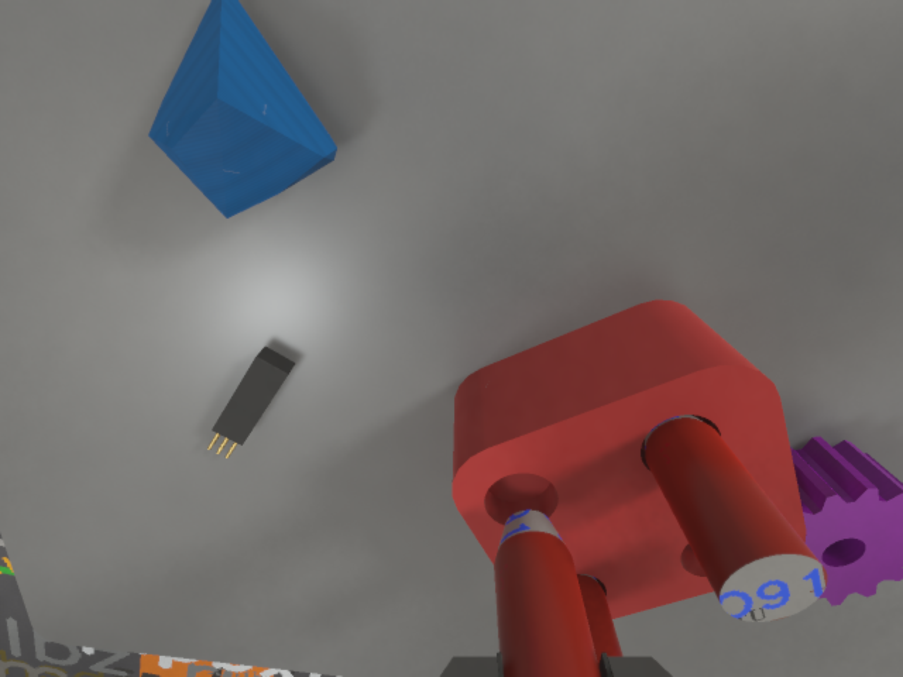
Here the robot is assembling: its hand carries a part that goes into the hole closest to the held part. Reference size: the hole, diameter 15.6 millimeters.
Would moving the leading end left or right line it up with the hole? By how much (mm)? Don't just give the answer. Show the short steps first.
Leading end at (527, 526), hole at (521, 501)
Gap along the axis ≈ 6.6 mm
Pushed straight in, it lands at (523, 501)
Its miss has a component of 2.5 px right
Scale that way ≈ 4.78 px/mm
Offset = 2.5 / 4.78 = 0.5 mm
So: 0.5 mm left
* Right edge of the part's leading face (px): (550, 524)
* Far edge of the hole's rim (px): (525, 527)
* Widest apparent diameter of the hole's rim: 74 px
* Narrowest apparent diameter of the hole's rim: 54 px
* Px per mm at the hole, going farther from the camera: 3.5
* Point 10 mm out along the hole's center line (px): (527, 541)
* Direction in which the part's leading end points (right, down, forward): [0.01, -0.45, 0.89]
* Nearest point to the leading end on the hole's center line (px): (525, 526)
